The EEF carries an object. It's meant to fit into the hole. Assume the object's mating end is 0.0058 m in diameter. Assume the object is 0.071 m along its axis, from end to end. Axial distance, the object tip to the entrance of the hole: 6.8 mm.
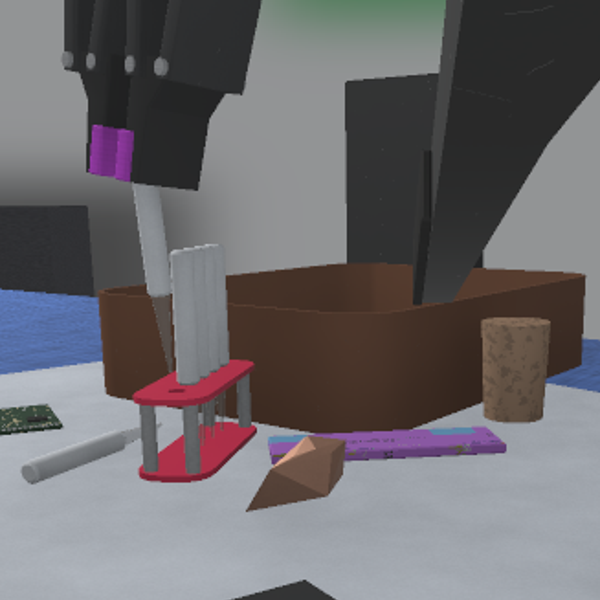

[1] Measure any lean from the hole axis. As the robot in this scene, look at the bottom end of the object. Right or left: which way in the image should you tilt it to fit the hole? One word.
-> left
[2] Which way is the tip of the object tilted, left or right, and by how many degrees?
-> Right, 4 degrees
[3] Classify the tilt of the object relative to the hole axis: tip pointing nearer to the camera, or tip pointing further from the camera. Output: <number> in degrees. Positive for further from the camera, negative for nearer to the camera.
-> 2
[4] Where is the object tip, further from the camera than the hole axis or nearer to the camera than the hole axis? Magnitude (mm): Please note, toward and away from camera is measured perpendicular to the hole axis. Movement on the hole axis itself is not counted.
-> Hard to tell from this view: probably between 11.0 mm nearer and 2.0 mm further. A closer look or another angle would help.
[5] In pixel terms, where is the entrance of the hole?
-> [177, 390]
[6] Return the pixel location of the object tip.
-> [170, 371]
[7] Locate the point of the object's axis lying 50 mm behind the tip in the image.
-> [150, 218]
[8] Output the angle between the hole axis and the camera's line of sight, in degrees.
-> 78 deg
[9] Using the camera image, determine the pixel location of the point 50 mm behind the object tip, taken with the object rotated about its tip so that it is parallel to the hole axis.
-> [161, 217]
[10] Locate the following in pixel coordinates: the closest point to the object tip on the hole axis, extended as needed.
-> [175, 371]
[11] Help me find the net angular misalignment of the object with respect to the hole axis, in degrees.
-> 5 deg
